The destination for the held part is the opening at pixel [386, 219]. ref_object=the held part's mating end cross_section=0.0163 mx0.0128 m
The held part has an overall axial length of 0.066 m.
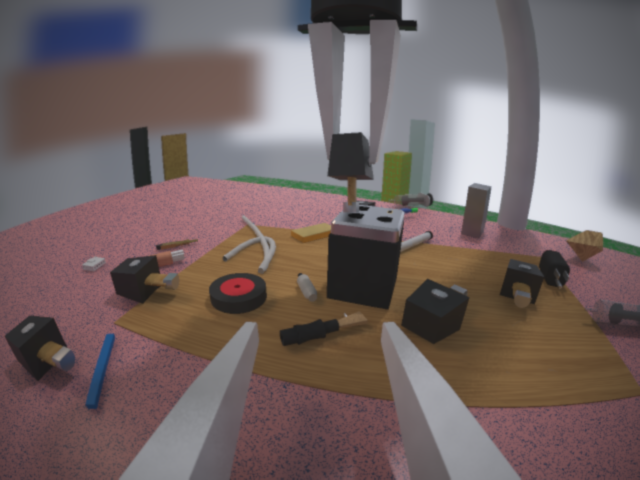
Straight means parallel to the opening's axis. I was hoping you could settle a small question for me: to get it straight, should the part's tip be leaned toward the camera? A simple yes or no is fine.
No
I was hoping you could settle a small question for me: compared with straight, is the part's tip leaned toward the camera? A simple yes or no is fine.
Yes
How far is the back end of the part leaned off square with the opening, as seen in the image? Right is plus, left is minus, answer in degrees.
-4°
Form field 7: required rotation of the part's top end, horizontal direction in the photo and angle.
Right, 4°
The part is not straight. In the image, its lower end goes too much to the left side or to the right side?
right
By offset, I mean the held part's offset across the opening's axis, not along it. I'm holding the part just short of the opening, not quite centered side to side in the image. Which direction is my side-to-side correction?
Rightward.
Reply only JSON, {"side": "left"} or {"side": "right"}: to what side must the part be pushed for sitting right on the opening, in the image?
{"side": "right"}
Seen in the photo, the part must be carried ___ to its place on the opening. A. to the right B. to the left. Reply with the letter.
A
